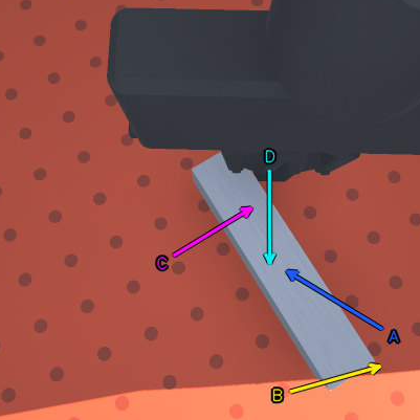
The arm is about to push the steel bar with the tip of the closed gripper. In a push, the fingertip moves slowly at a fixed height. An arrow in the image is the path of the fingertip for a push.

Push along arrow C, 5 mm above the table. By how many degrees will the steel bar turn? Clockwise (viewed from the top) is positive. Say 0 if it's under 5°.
27
